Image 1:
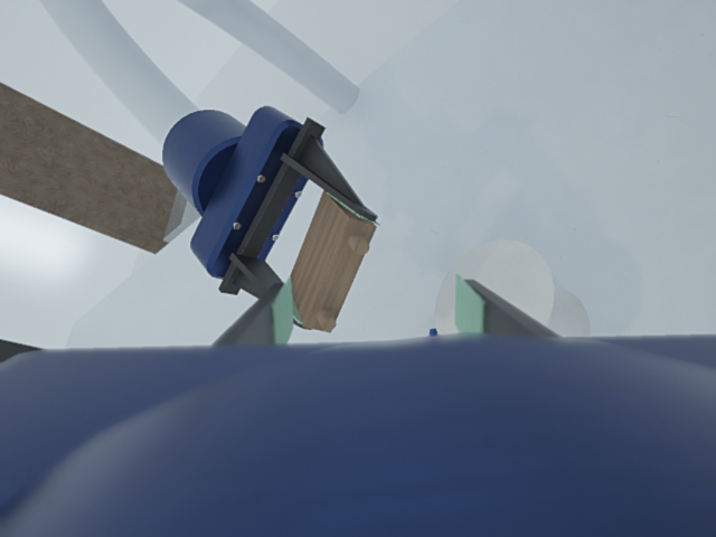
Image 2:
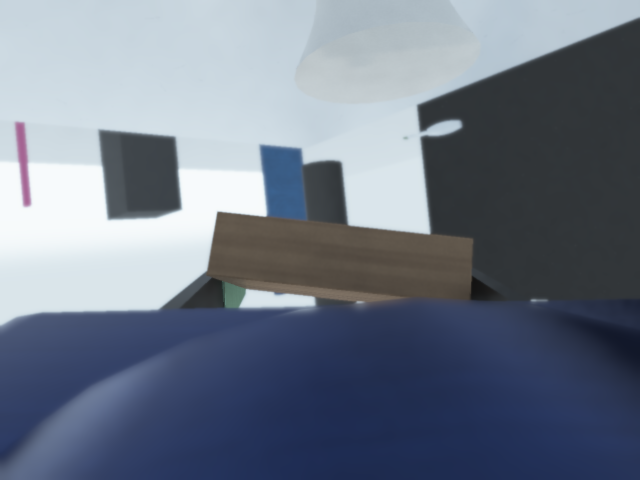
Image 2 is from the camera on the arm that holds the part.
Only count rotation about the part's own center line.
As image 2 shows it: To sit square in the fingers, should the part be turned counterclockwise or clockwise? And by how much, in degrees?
counterclockwise, 8°

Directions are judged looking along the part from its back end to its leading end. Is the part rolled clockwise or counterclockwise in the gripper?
clockwise
